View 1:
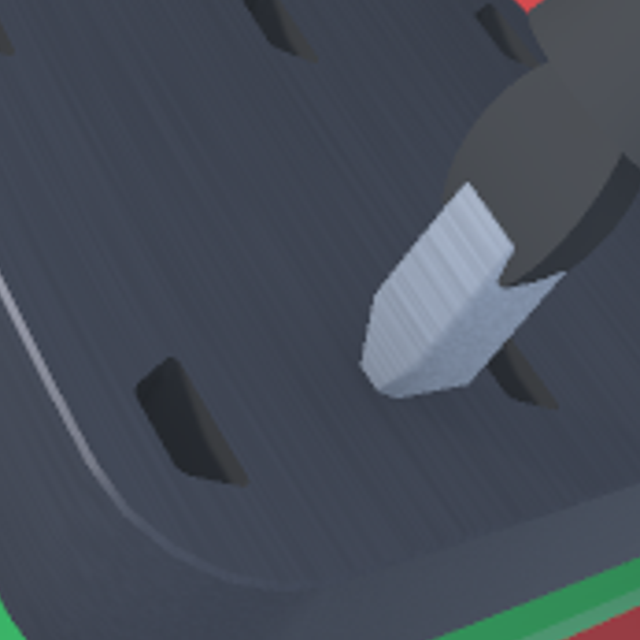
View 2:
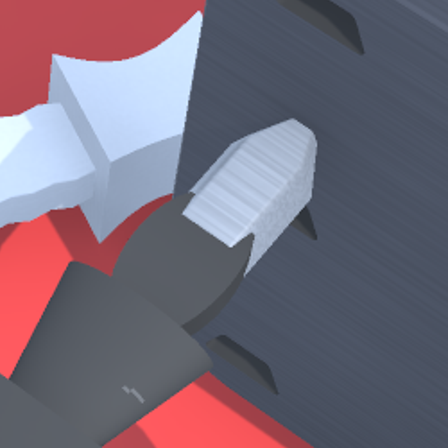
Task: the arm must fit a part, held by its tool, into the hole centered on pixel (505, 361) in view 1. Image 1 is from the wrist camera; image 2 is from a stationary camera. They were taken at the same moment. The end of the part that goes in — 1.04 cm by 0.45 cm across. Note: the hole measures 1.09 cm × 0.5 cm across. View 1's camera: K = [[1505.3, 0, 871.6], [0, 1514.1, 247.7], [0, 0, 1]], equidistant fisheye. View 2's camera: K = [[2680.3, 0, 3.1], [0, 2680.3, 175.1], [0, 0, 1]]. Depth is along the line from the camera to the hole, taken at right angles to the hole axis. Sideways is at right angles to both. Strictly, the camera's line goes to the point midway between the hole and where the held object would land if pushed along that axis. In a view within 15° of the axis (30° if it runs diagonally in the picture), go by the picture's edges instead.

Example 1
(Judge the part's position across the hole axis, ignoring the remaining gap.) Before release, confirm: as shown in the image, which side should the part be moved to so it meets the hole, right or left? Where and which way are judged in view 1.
Right
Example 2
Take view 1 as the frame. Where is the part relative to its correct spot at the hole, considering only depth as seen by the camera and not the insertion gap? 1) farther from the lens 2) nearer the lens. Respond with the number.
2
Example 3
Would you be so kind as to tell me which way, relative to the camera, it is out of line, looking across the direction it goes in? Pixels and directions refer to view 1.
Toward the camera
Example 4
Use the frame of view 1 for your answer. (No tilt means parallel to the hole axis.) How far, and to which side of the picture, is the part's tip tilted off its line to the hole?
2.1° to the left
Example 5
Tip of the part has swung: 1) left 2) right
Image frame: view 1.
1
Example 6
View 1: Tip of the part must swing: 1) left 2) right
2
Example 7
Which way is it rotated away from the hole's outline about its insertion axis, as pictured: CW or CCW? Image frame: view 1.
CW
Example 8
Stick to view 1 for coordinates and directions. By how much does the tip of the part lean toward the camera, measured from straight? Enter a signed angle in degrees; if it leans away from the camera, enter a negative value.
5.4°
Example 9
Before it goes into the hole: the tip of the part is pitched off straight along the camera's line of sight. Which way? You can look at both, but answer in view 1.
Toward the lens
